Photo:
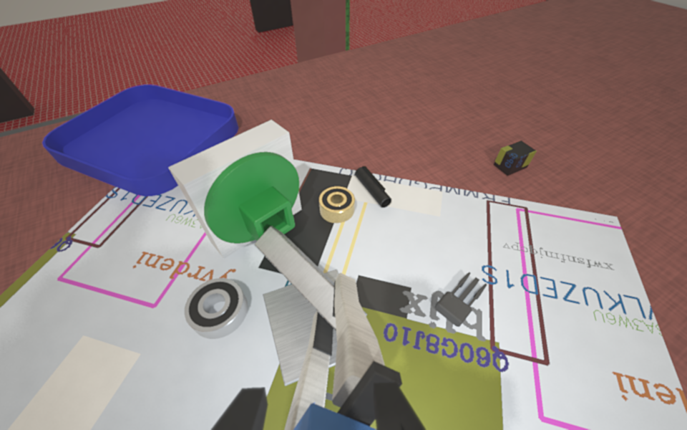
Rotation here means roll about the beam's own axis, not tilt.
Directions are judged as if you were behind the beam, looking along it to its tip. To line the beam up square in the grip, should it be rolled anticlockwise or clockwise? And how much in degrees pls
Anticlockwise, 23.0°
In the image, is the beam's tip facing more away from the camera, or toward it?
Away
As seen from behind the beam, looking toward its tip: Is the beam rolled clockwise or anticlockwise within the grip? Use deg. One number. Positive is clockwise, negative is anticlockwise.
+23.0
